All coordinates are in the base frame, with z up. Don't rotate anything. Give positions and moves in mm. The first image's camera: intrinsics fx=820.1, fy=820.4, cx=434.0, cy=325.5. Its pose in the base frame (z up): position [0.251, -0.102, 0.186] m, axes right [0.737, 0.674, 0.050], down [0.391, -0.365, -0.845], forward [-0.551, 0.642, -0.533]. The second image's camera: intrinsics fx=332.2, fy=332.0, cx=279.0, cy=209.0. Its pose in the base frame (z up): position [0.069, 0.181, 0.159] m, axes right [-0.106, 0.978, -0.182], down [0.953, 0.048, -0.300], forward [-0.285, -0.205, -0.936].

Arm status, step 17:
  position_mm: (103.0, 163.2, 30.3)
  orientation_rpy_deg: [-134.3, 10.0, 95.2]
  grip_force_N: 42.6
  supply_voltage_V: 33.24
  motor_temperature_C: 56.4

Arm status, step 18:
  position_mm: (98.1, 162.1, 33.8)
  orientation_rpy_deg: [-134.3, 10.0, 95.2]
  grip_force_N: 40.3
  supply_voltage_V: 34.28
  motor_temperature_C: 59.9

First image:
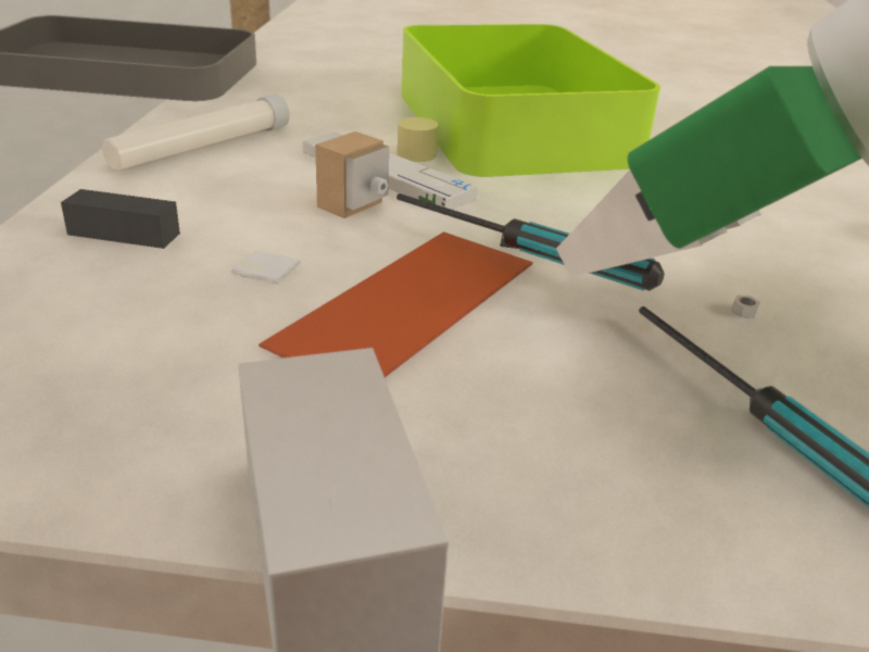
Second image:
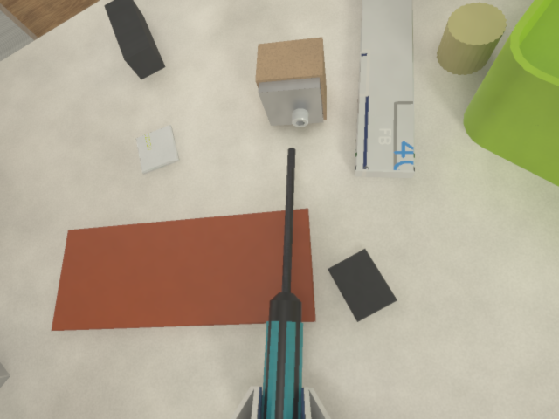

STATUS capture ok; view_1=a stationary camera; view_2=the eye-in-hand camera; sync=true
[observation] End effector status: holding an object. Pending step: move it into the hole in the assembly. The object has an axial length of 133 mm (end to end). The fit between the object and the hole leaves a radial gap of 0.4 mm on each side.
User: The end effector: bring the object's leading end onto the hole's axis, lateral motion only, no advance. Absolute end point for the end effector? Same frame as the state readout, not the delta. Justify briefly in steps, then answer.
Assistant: Now at (98.1, 162.1, 33.8)
Move by (-0.2, 3.4, 0.0)
x: 98.1 - 0.2 = 97.9
y: 162.1 + 3.4 = 165.5
z: 33.8 + 0.0 = 33.8
So: (97.9, 165.5, 33.8)

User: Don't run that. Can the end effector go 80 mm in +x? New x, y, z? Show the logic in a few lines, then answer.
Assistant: Now at (98.1, 162.1, 33.8)
Move by (80.0, 0.0, 0.0)
x: 98.1 + 80.0 = 178.1
y: 162.1 + 0.0 = 162.1
z: 33.8 + 0.0 = 33.8
So: (178.1, 162.1, 33.8)

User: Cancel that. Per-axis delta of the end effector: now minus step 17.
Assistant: (-4.9, -1.1, 3.5)

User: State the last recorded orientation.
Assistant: [-134.3, 10.0, 95.2]
